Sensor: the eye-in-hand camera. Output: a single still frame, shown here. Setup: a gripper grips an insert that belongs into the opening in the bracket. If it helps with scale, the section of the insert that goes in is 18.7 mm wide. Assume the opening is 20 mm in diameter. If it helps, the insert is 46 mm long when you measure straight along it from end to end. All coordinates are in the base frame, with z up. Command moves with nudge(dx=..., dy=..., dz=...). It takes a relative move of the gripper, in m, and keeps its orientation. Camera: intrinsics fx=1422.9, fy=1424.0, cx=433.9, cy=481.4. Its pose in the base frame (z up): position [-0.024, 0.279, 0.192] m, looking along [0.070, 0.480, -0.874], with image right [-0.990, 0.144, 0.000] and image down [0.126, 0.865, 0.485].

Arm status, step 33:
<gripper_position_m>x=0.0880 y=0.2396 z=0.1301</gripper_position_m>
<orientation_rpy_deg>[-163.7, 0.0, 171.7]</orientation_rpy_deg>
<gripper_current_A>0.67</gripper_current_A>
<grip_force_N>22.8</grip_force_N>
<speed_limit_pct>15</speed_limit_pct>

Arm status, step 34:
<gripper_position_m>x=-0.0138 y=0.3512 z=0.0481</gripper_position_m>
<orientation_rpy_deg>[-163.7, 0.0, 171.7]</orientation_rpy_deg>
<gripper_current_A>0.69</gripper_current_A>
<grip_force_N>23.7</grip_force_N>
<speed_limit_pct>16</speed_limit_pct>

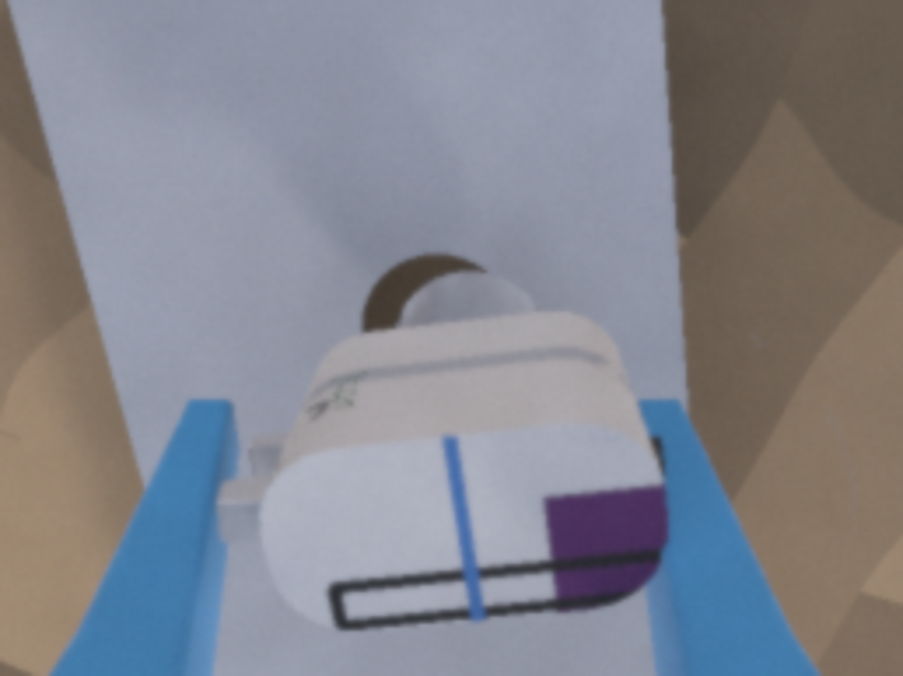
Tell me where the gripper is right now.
x=-0.0138 y=0.3512 z=0.0481

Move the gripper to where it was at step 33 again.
nudge(dx=0.1018, dy=-0.1116, dz=0.0820)

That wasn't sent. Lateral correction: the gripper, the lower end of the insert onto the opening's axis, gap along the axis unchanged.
nudge(dx=0.0045, dy=0.0015, dz=0.0000)

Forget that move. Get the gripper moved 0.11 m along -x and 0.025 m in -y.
nudge(dx=-0.1100, dy=-0.0250, dz=0.0000)
